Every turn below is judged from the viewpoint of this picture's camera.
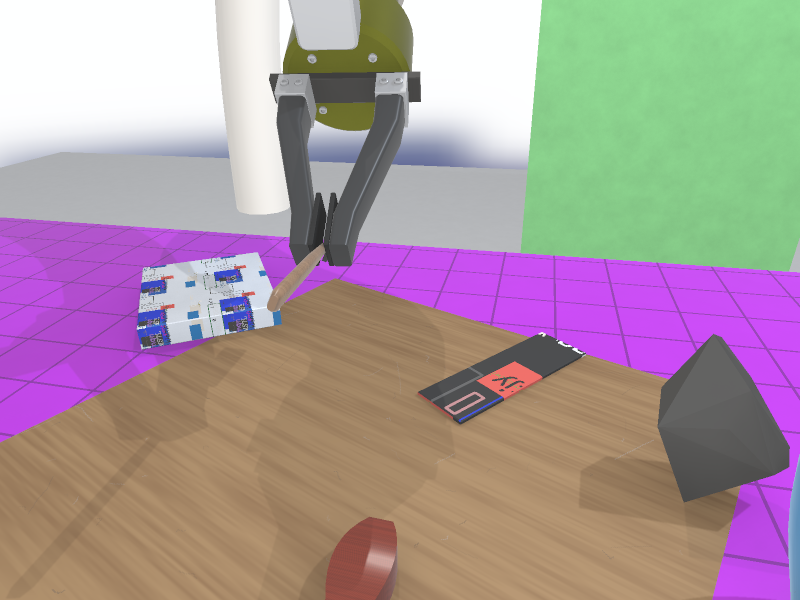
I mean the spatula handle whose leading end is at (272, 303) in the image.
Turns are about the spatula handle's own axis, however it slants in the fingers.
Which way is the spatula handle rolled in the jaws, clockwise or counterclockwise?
Clockwise
